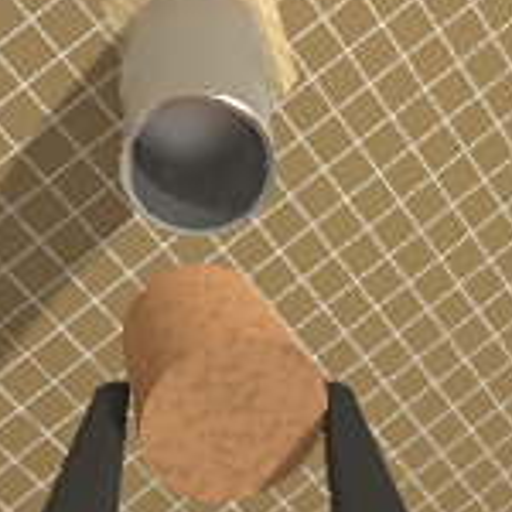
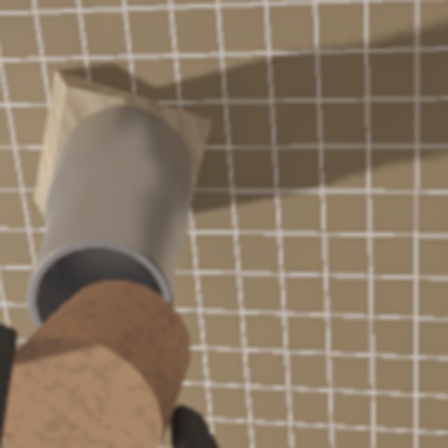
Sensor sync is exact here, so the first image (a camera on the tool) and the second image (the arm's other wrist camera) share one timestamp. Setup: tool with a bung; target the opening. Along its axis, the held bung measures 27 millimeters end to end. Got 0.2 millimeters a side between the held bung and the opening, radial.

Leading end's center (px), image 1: (193, 329)
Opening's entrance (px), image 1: (198, 168)
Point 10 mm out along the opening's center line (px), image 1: (198, 190)
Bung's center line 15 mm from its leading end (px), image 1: (215, 376)
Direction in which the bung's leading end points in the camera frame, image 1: [-0.24, -0.34, 0.91]
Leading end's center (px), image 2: (124, 342)
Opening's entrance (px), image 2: (100, 304)
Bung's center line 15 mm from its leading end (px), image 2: (99, 381)
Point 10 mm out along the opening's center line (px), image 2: (95, 328)
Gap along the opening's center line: 35.2 mm
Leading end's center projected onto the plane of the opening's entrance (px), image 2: (137, 255)
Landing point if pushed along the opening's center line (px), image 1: (192, 233)

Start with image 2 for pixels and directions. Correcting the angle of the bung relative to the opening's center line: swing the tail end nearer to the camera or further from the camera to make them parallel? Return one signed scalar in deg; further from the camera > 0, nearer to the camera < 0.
+1.9

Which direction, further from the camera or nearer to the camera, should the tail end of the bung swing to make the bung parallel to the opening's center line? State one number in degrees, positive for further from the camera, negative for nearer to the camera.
+1.9

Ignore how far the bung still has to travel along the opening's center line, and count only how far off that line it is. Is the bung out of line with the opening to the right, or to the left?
right

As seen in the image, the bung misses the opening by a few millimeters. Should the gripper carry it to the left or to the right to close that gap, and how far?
To the left, 6.1 mm

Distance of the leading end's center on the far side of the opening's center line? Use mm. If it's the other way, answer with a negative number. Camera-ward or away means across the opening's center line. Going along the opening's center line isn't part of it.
-13.5

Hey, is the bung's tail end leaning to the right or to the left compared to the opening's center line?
Left

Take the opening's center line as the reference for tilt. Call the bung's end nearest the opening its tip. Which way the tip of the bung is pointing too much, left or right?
It points too much to the right.
